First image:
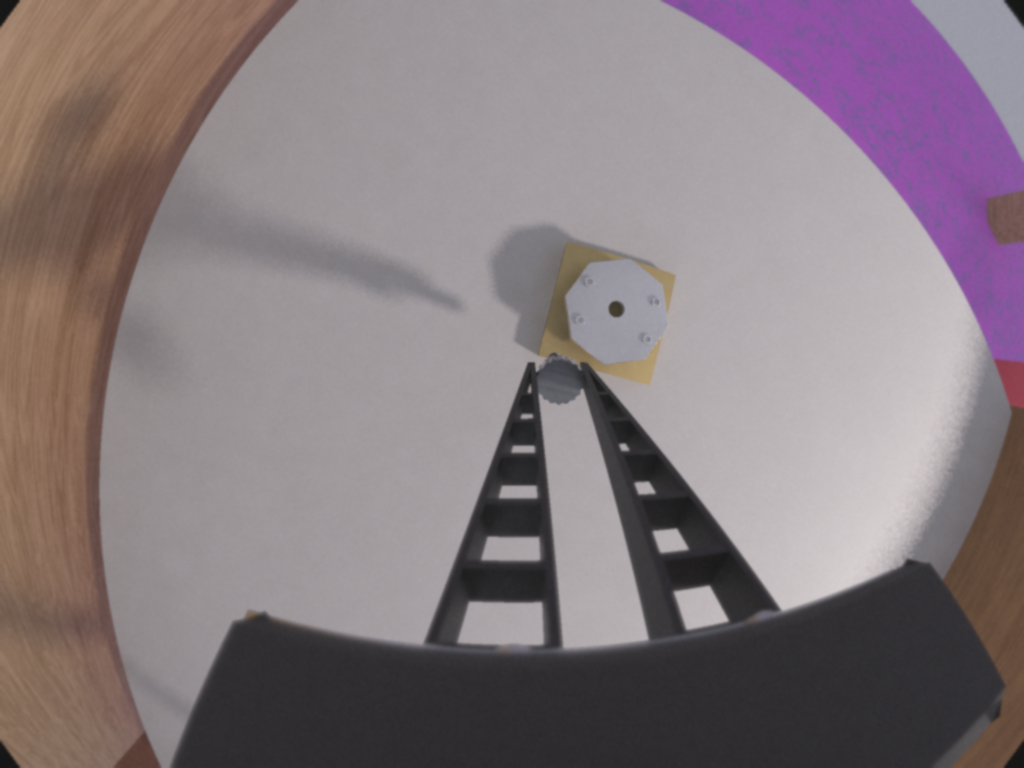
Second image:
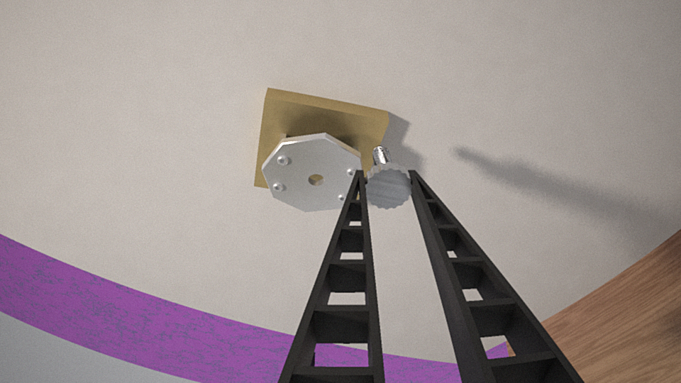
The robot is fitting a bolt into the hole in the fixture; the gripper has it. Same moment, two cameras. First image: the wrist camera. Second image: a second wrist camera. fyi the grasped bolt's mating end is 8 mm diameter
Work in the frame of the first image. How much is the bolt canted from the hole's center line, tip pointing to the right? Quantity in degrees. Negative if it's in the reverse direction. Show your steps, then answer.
Tip at (554, 360)
30 mm back along its center line: (559, 381)
If it were straight, that would be at (561, 363)
The difference has a component of 1.1 px to the left
At about 2.53 px/mm, that's 1.1 / 2.53 = 0.4 mm
Its tail end leans asin(0.4 / 30) = 1° that way, so its tip points to the right
Answer: +1
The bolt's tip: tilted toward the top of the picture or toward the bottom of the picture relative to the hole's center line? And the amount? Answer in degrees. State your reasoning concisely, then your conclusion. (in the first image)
Tip at (554, 360)
30 mm back along its center line: (559, 381)
If it were straight, that would be at (561, 363)
The difference has a component of 17.2 px toward the bottom of the picture
At about 2.54 px/mm, that's 17.2 / 2.54 = 6.8 mm
Its tail end leans asin(6.8 / 30) = 13° that way, so its tip points toward the top of the picture
Answer: Up, 13°
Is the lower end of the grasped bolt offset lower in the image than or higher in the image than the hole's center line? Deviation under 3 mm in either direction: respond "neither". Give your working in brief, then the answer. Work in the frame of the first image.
Tip at (554, 360), hole at (616, 309)
Gap along the axis ≈ 8.0 mm
Pushed straight in, it lands at (553, 359)
Its miss has a component of 51.4 px toward the bottom of the picture
Scale that way ≈ 2.03 px/mm
Offset = 51.4 / 2.03 = 25.3 mm
Answer: Lower
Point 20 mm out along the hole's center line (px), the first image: (627, 305)
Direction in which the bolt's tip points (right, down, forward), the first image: [0.04, -0.33, 0.94]
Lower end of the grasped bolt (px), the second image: (380, 152)
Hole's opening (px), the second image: (316, 180)
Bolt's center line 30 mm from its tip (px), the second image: (388, 187)
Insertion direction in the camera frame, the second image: [0.00, -0.72, 0.69]
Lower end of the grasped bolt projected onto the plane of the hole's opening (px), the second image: (379, 142)
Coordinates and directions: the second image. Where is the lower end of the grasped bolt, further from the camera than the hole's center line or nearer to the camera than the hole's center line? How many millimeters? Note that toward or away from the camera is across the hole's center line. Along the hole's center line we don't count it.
Nearer, 24.8 mm
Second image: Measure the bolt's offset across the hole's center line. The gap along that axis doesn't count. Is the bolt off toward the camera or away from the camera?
toward the camera
